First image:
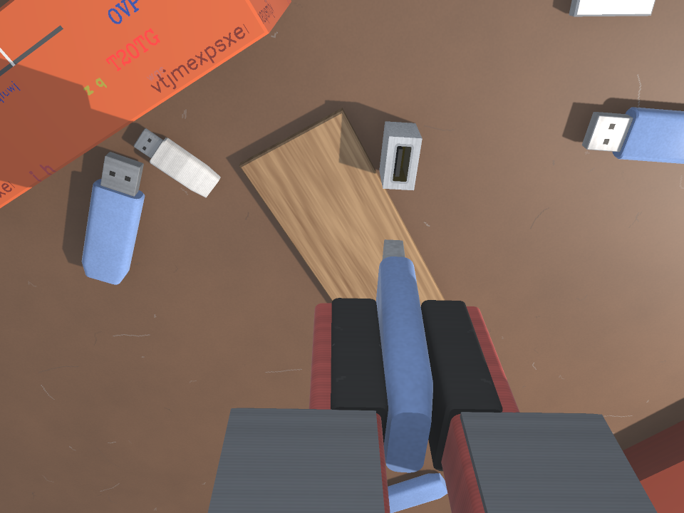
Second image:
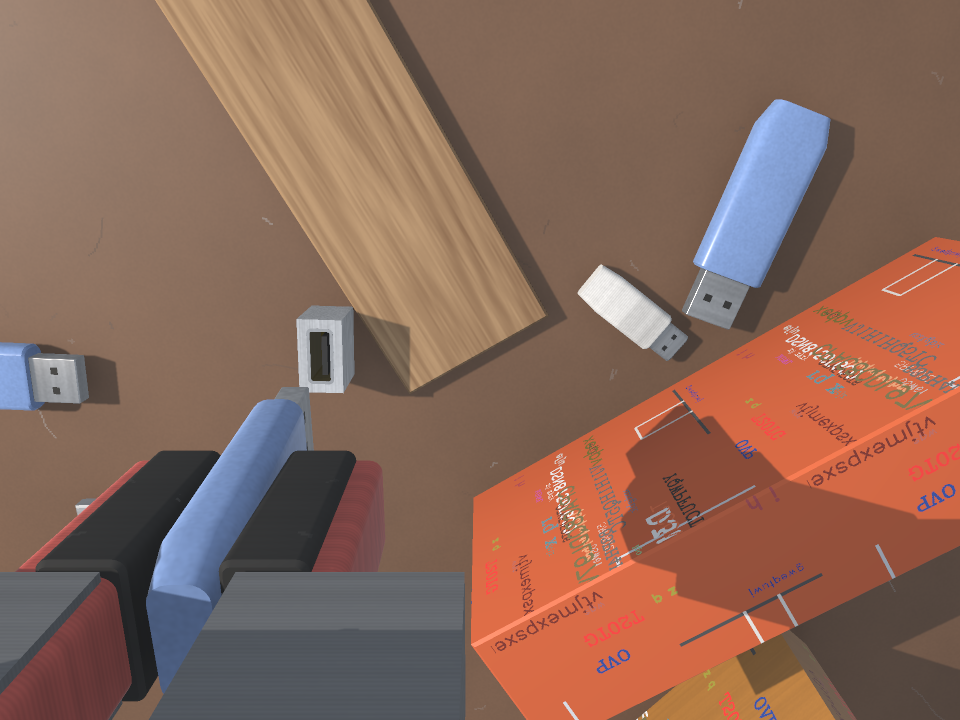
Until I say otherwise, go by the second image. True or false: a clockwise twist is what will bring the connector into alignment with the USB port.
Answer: True

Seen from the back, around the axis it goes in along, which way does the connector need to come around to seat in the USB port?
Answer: Clockwise

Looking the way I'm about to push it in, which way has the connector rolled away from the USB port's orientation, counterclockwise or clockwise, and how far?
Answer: Counterclockwise, 1.8°.

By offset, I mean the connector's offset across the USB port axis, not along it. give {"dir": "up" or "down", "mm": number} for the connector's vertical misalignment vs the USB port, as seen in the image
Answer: {"dir": "up", "mm": 4.1}

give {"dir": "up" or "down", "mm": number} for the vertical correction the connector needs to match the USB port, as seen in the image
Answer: {"dir": "down", "mm": 4.1}

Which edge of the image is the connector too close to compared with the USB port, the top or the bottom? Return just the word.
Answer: top

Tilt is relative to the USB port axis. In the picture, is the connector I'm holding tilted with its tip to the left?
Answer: Yes

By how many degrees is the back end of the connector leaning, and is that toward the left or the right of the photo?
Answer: 3.0°, toward the right.

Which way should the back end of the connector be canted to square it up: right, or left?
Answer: It should be canted left.

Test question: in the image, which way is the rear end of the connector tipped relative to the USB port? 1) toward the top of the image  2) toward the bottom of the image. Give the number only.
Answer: 2

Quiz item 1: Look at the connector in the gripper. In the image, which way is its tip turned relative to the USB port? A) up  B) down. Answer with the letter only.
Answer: A

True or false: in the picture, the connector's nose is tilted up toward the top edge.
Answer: True

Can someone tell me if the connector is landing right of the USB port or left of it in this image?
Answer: It's landing right of it.
